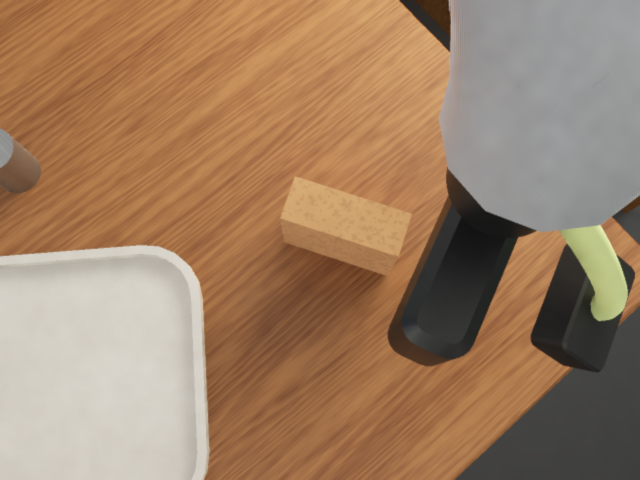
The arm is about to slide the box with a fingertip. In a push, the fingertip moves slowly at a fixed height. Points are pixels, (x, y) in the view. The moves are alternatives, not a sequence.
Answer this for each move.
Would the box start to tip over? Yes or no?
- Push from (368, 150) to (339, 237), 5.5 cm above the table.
Yes
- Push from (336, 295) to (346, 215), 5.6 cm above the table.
Yes
